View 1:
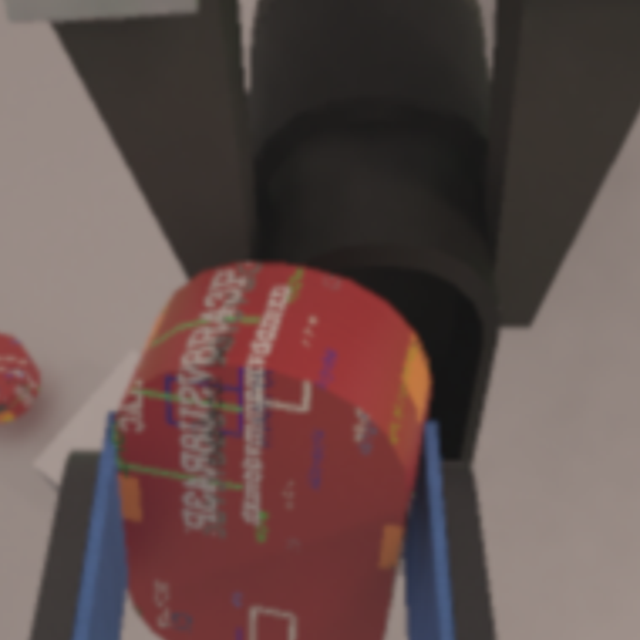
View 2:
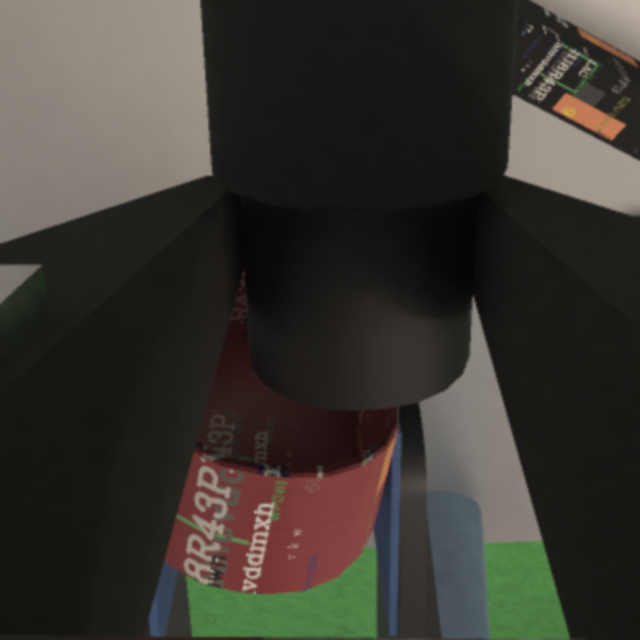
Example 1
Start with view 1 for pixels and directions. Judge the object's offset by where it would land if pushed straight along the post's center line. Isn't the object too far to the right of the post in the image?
No

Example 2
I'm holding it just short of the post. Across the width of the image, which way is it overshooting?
To the left.

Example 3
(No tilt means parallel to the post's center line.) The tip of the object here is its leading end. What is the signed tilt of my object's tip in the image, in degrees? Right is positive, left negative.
11°

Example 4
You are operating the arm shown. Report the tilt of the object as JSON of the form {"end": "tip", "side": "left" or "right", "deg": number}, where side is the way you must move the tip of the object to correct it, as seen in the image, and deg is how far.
{"end": "tip", "side": "left", "deg": 11}
